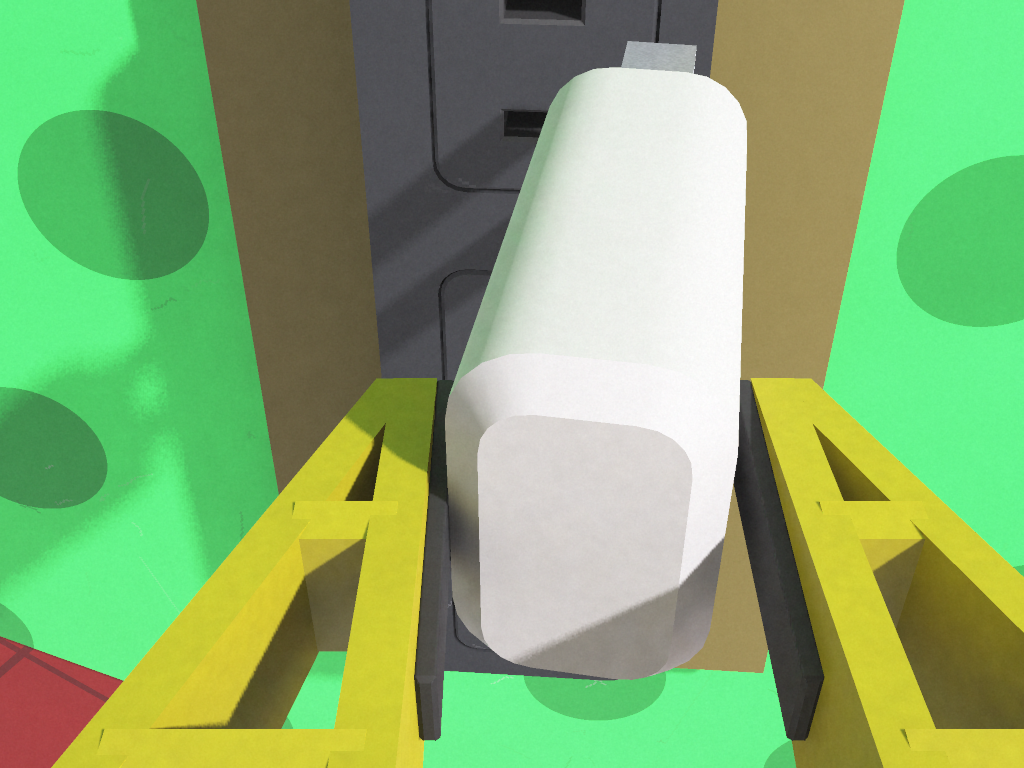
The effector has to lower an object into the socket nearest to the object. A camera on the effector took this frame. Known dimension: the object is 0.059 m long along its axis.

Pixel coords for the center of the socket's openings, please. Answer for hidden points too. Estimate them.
(541,68)

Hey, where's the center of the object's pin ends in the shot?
(656,114)

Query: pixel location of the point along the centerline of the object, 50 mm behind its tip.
(597,454)

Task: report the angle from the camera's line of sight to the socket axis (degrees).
23.0 degrees

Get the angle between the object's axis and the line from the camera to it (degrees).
24.5 degrees

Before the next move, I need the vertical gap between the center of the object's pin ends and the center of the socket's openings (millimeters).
8.2 mm

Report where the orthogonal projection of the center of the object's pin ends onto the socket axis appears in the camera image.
(536,102)

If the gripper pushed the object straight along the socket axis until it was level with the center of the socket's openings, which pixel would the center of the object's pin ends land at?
(654,79)

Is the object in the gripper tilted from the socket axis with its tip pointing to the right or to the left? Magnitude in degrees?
right, 5.5 degrees

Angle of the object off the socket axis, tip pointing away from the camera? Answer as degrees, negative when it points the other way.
0.3

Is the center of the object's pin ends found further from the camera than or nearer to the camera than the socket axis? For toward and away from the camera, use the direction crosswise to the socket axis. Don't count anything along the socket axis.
further

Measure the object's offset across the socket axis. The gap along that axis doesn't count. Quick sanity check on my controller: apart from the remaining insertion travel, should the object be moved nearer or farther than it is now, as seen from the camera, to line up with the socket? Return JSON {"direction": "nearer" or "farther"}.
{"direction": "nearer"}
